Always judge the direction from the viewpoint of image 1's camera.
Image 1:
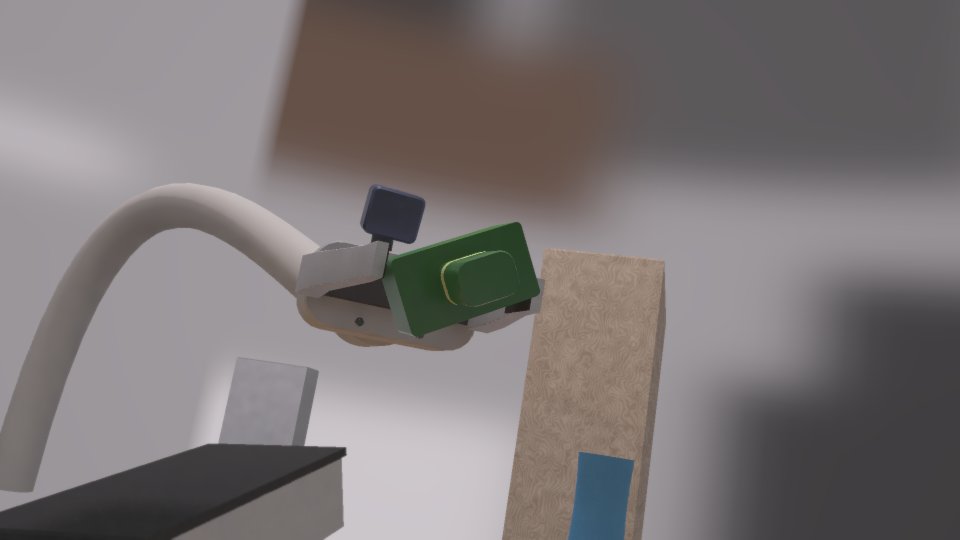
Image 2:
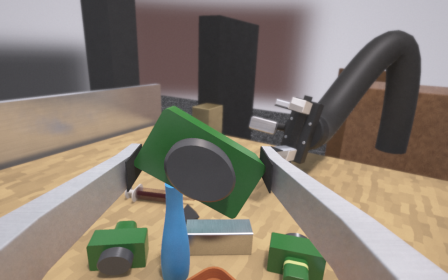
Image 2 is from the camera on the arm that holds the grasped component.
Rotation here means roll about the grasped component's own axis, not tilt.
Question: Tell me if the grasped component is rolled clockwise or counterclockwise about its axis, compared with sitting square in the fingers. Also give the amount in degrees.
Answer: 29 deg counterclockwise
